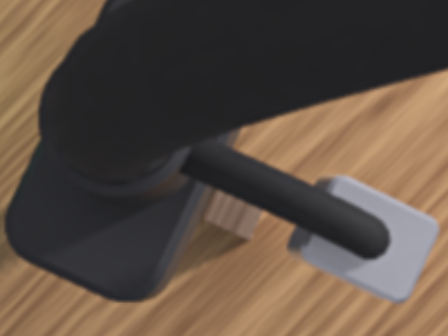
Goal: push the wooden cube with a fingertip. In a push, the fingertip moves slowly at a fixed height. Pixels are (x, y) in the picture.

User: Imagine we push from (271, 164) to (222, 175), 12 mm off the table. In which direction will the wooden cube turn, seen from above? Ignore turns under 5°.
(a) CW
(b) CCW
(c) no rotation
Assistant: b
